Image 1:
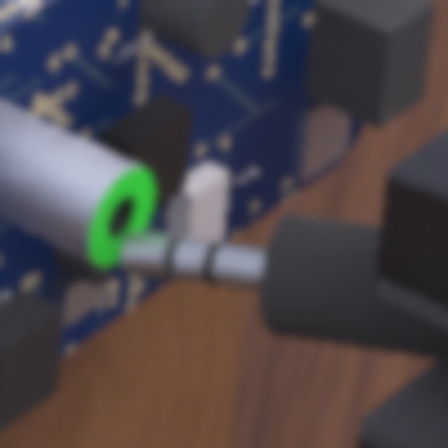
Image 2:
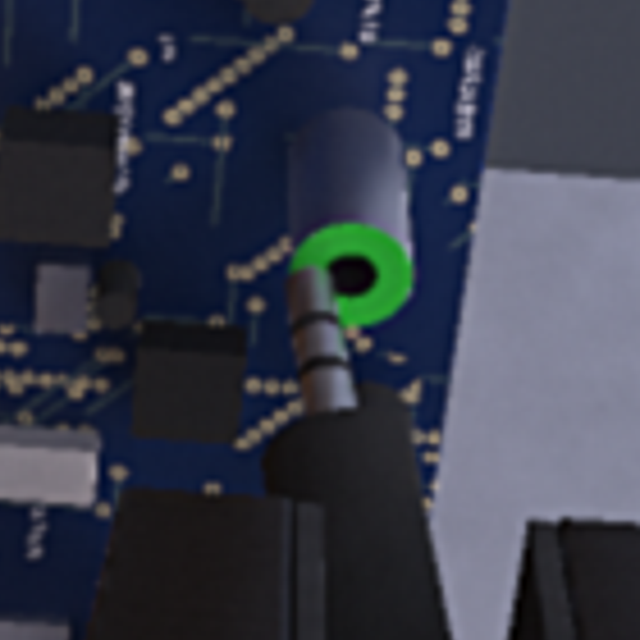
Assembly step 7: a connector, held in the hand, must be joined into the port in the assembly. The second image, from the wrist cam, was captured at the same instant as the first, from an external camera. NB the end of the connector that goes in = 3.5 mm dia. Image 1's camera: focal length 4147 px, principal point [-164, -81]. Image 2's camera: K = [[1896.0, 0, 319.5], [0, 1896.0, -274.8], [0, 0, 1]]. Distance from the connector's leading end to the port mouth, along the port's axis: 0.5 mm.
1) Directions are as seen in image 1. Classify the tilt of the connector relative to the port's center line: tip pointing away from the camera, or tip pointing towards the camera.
towards
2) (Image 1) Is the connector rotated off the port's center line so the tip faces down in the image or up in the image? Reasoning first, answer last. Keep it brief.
Tip at [124, 250]
10 mm back along its center line: [236, 267]
If it were straight, that would be at [221, 298]
The difference has a component of 34.8 px up in the image
At about 12.25 px/mm, that's 34.8 / 12.25 = 2.8 mm
Its back end leans asin(2.8 / 10) = 16° that way, so its tip points down in the image
Answer: down
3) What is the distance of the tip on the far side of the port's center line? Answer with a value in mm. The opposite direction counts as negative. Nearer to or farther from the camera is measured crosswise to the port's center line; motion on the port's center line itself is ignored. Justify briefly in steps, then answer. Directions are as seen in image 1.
Image 1: tip at [124, 250], port at [121, 216]
Image 2: tip at [307, 276], port at [351, 275]
Let g be the gap along the axis, d the offset away from image 1's camera, and s the offset downward in image 1
s ≈ 2.4 mm
In image 1 it looks 1.4 mm out along the axis: 0.88 g + 0.48 d = 1.4
In image 2 it looks -3.1 mm across the axis (right is positive): -0.74 d - 0.67 s = -3.1
Solving: g = 0.5 mm, d = 2.0 mm
Answer: 2.0
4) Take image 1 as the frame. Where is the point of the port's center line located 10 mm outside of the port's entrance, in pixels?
[218, 264]
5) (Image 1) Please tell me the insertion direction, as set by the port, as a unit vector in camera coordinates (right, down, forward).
[-0.75, -0.35, 0.56]
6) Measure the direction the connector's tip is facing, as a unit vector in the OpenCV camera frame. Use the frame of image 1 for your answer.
[-0.89, -0.10, 0.45]
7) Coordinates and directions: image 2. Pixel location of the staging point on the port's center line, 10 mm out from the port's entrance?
[355, 369]
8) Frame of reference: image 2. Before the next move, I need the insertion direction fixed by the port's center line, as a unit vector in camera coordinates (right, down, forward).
[-0.01, -0.35, 0.94]
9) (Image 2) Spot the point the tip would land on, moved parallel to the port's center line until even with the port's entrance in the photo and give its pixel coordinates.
[307, 272]
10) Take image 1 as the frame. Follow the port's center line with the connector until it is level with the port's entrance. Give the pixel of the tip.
[119, 248]
